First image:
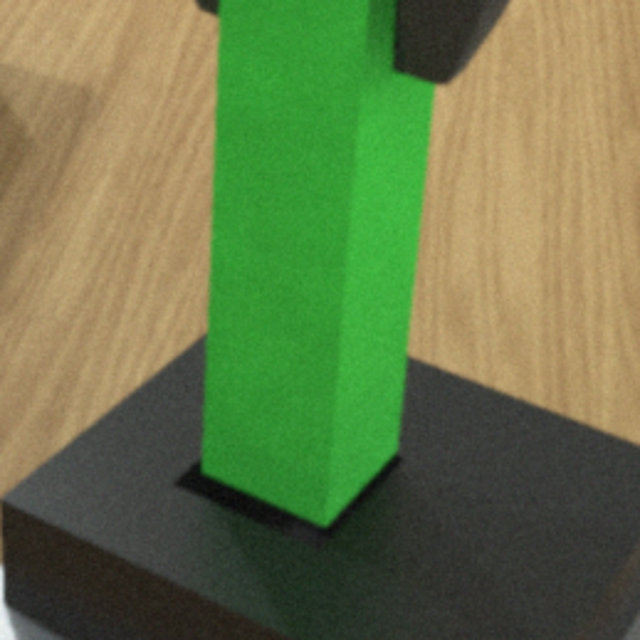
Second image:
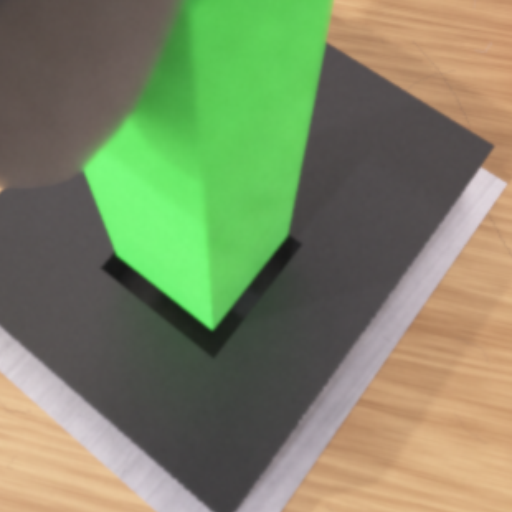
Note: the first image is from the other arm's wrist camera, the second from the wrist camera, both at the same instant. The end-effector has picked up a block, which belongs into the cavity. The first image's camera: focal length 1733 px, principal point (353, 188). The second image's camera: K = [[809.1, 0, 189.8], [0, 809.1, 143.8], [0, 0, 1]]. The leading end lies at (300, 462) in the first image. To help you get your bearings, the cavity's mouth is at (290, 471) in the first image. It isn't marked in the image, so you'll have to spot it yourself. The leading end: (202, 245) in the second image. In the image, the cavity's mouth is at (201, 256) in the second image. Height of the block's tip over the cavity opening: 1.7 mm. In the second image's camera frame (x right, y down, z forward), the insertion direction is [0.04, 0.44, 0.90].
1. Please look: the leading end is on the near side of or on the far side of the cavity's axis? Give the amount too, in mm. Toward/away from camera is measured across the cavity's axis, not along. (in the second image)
Far side, 1 mm
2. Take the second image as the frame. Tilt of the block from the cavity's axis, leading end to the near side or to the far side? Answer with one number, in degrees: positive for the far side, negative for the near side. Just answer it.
0
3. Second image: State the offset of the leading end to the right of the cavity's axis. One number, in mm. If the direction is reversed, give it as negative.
0
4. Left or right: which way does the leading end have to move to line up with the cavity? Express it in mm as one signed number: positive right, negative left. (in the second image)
0
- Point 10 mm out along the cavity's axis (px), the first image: (294, 415)
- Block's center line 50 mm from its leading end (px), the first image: (322, 157)
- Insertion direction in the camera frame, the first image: [-0.07, 0.87, 0.49]
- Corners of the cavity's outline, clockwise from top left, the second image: (190, 164), (302, 244), (213, 359), (100, 268)
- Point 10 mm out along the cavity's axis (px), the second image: (199, 236)
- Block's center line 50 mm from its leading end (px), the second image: (190, 101)
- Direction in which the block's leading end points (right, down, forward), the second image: [0.04, 0.44, 0.90]
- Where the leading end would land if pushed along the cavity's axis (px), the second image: (202, 248)
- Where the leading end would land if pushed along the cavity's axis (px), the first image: (300, 471)
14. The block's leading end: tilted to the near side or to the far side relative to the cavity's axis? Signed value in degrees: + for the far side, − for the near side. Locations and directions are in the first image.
0
